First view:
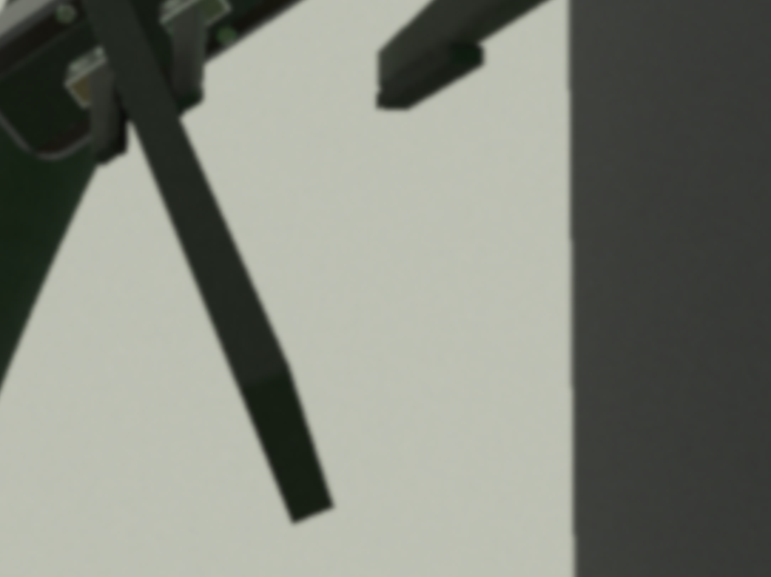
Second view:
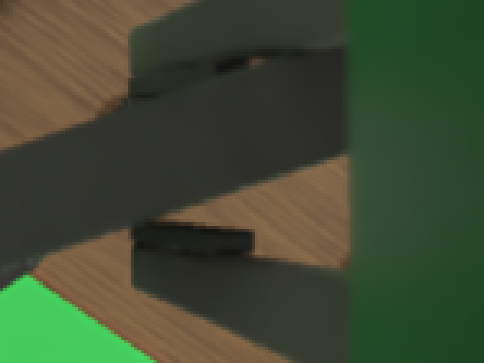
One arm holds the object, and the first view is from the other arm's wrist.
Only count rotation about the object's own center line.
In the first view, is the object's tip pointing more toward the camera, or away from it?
toward
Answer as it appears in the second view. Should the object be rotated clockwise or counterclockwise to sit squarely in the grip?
clockwise
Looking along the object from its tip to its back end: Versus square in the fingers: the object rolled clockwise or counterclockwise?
clockwise
